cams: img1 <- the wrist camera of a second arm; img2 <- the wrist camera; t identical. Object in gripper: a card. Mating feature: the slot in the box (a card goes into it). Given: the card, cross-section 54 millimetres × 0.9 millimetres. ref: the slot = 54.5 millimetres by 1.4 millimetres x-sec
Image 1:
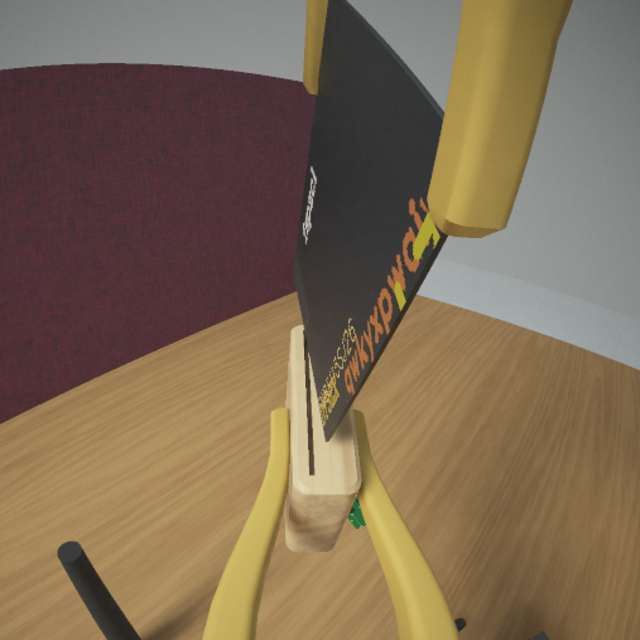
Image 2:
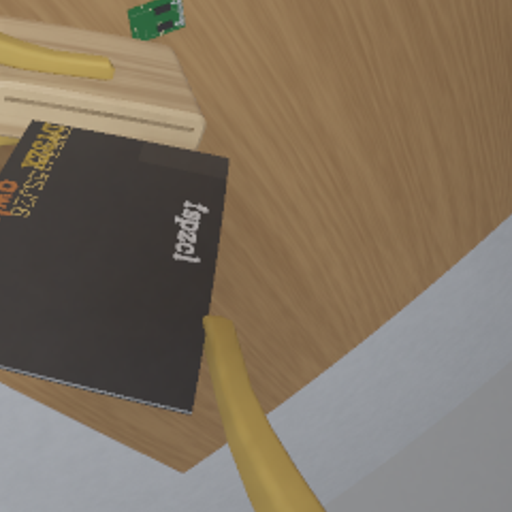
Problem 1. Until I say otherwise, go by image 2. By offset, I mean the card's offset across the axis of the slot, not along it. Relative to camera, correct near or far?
Near
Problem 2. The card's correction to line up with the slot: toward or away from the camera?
Toward
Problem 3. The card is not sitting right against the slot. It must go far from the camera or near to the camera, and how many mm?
Near to the camera, by 2.5 mm.
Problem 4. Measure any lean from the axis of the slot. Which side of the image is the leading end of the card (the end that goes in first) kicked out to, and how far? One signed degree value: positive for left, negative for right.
-17°
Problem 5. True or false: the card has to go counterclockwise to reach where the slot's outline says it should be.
False.
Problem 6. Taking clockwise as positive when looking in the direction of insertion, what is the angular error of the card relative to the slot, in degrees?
-9°
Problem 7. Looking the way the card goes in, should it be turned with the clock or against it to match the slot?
With it
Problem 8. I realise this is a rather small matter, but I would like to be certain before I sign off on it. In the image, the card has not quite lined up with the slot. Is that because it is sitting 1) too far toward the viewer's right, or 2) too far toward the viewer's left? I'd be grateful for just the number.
1
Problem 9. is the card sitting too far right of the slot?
yes
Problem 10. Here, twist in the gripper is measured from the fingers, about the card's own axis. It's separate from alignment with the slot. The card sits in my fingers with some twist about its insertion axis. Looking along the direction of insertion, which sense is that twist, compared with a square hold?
Counterclockwise
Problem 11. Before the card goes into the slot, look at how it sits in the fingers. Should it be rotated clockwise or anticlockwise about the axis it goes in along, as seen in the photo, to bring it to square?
It should be rotated clockwise.
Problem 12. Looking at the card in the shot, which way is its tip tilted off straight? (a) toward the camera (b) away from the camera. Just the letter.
b
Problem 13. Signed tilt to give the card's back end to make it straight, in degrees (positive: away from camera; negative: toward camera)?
+7°
